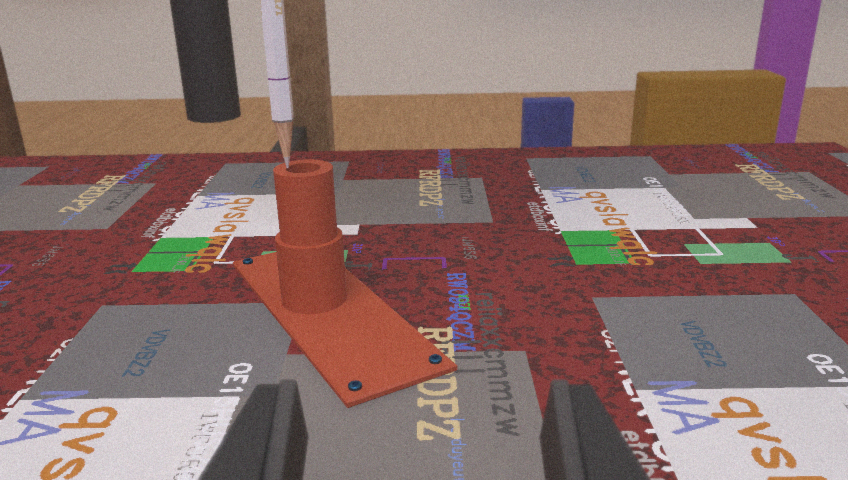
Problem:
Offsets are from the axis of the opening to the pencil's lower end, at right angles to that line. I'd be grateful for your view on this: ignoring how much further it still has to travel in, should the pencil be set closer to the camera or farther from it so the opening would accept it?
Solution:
farther
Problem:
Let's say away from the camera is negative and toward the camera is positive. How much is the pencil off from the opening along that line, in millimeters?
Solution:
+12.8 mm
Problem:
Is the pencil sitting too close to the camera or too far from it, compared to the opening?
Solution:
Too close
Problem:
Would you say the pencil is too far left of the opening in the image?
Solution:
Yes
